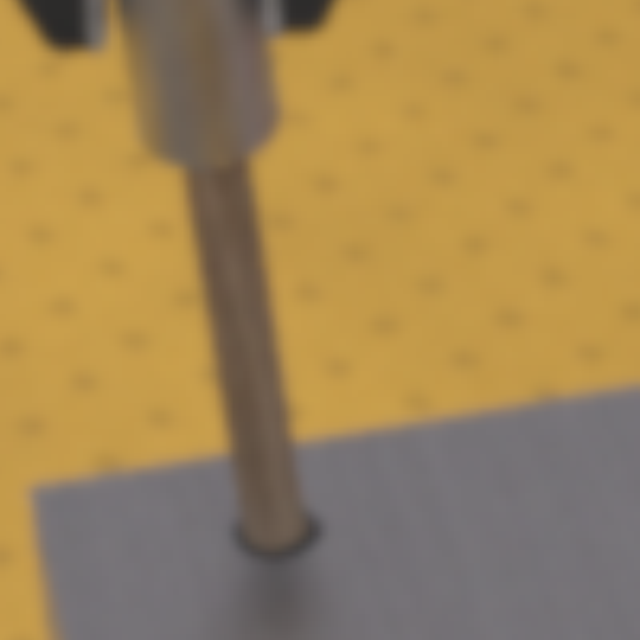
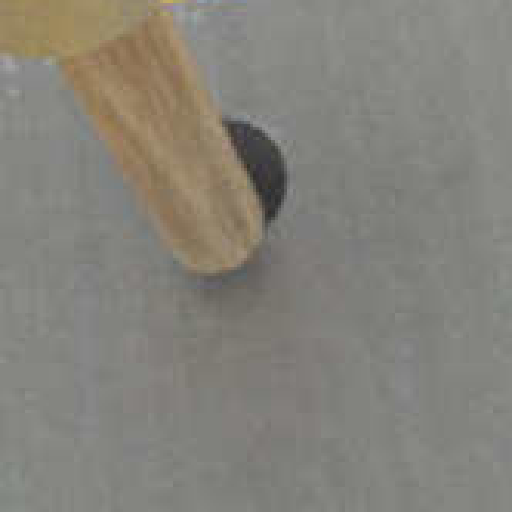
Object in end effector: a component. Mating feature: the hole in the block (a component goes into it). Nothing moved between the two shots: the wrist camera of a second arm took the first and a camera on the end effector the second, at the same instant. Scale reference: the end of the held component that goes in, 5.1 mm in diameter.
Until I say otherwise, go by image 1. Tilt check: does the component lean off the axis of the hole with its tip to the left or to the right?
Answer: right
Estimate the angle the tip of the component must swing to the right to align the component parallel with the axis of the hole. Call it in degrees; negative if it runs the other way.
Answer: -4
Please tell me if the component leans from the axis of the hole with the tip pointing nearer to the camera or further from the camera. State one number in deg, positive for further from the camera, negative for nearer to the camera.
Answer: 0
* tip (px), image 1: (275, 534)
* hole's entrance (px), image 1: (276, 529)
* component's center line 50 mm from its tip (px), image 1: (192, 16)
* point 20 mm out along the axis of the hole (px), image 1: (263, 337)
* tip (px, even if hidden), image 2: (215, 227)
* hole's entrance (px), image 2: (222, 179)
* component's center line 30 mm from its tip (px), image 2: (106, 24)
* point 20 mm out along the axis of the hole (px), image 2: (186, 51)
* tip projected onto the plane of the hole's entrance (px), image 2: (219, 240)
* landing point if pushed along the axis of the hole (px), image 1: (277, 555)
